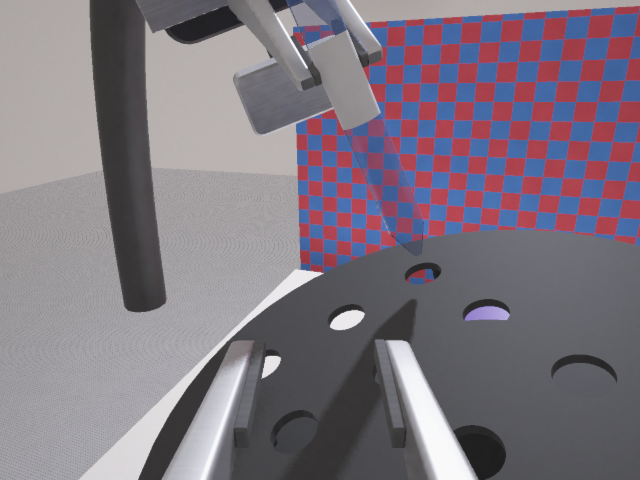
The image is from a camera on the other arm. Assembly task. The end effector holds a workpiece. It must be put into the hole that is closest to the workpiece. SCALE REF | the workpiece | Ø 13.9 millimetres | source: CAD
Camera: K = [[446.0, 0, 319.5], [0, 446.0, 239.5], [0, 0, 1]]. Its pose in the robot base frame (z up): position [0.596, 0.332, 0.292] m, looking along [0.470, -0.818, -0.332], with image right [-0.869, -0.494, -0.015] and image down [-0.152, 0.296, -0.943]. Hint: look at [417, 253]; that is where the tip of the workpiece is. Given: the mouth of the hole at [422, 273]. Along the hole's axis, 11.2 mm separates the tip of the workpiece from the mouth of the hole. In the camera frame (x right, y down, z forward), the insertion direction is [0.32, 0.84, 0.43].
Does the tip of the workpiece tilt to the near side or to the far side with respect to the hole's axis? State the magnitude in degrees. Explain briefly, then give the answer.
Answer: If it were straight, the workpiece would be seen about 59° from end-on
It's seen about 62° from end-on
Its rear end leans 62 - 59 = 3° to the far side, so its tip points to the near side
Answer: near side, 3 deg
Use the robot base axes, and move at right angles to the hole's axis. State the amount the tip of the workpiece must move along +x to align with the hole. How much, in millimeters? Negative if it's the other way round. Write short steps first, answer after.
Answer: Move right ≈ -0.2 mm, along [-0.87, -0.38, 0.30]
Move to the far side ≈ 2.7 mm, along [0.44, -0.89, 0.15]
x: -0.2 × -0.87 + 2.7 × 0.44 = 1.4 mm
Answer: 1.4
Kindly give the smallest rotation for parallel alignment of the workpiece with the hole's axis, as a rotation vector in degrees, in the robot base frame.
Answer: [0, -7, 2]
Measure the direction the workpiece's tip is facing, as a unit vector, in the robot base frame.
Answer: [-0.33, -0.26, -0.91]
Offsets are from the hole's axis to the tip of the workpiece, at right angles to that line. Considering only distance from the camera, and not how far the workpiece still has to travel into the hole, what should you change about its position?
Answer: Move it farther from the camera
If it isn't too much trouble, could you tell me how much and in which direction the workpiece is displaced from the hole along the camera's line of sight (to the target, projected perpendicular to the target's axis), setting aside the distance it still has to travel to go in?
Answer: 2.7 mm toward the camera
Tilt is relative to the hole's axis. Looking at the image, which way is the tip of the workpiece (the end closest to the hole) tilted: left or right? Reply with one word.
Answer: right
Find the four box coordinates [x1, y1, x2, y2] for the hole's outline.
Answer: [404, 262, 441, 284]
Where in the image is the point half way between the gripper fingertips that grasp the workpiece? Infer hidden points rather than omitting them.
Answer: [341, 70]
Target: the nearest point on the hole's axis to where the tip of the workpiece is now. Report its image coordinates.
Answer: [416, 250]
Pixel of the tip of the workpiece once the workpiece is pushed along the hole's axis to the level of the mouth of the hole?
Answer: [424, 276]
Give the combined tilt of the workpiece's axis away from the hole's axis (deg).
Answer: 7 deg
